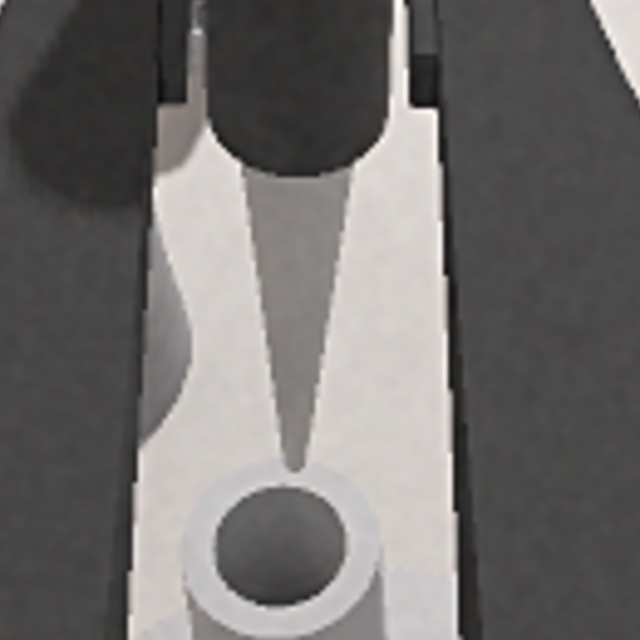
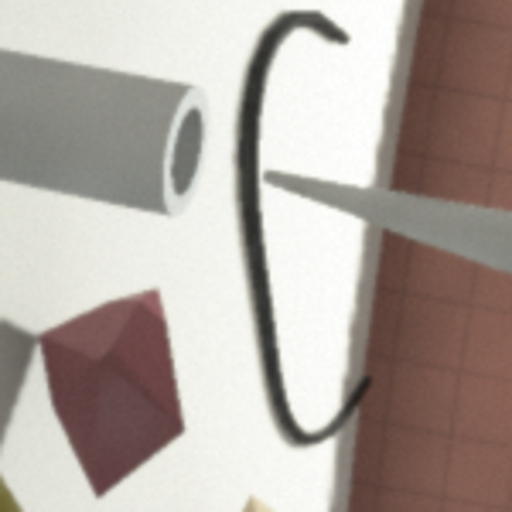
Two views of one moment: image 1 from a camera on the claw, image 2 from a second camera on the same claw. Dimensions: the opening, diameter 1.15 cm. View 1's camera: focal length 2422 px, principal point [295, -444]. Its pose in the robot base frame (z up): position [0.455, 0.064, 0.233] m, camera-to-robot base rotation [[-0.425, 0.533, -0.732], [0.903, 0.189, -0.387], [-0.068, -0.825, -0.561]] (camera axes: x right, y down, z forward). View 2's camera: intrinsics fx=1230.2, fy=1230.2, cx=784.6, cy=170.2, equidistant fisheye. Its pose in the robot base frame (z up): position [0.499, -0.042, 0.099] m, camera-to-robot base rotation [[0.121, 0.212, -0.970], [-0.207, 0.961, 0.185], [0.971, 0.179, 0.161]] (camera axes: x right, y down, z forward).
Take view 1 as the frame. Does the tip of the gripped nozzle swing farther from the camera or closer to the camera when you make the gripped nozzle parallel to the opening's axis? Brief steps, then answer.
If it were straight, the gripped nozzle would be seen about 35° from end-on
It's seen about 33° from end-on
Its back end leans 35 - 33 = 2° closer to the camera, so its tip points farther from the camera
Final answer: Closer
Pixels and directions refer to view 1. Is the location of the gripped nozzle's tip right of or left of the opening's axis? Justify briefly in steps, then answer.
Tip at [294, 462], opening at [279, 545]
Gap along the axis ≈ 10.5 mm
Pushed straight in, it lands at [303, 537]
Its miss has a component of 24.1 px right
Scale that way ≈ 11.71 px/mm
Offset = 24.1 / 11.71 = 2.1 mm
Final answer: Right
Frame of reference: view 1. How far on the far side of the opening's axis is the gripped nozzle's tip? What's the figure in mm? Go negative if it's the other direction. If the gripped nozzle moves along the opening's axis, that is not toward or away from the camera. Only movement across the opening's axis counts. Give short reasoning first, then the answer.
View 1: tip at [294, 462], opening at [279, 545]
View 2: tip at [264, 175], opening at [187, 151]
Let g be the gap along the axis, d the offset away from view 1's camera, and s the offset to the right in view 1
s ≈ 2.1 mm
In view 1 it looks 6.2 mm out along the axis: 0.56 g + 0.83 d - 0.01 s = 6.2
In view 2 it looks 10.5 mm out along the axis: 0.95 g + 0.22 d + 0.23 s = 10.5
Solving: g = 10.4 mm, d = 0.5 mm
Final answer: 0.5
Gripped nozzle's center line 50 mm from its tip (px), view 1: [298, 48]
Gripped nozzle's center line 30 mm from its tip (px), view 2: [485, 235]
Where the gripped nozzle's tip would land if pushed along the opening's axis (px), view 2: [189, 161]
